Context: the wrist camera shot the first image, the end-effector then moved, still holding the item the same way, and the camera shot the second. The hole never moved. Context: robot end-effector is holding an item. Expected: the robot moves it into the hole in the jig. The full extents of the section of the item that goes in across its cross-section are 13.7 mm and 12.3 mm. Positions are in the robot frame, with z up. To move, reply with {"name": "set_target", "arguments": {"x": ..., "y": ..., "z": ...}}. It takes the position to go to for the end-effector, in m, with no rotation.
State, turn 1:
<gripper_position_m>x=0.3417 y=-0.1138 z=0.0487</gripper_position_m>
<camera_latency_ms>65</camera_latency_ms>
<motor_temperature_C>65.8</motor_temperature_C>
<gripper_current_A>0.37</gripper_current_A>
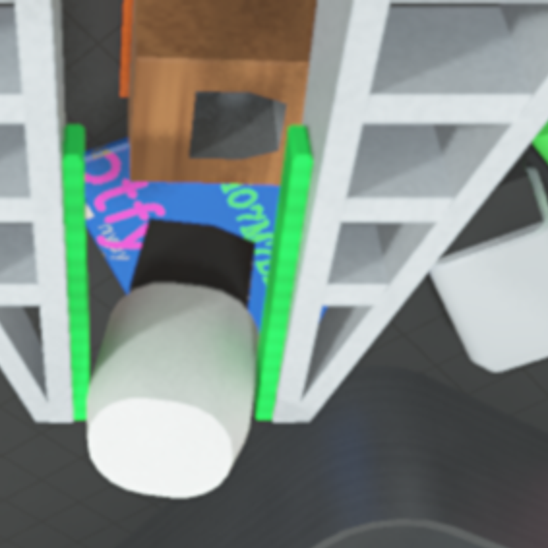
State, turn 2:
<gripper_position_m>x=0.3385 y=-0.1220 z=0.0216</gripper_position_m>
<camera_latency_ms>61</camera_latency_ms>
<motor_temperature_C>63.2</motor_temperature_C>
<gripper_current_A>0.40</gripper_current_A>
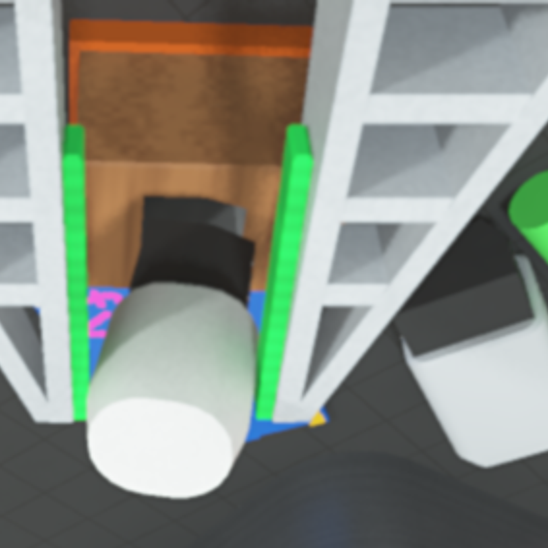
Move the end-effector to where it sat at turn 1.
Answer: {"name": "set_target", "arguments": {"x": 0.3417, "y": -0.1138, "z": 0.0487}}
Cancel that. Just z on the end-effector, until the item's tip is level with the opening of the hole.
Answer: {"name": "set_target", "arguments": {"x": 0.3385, "y": -0.1220, "z": 0.0098}}
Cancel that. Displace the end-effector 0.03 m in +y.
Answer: {"name": "set_target", "arguments": {"x": 0.3385, "y": -0.0920, "z": 0.0216}}
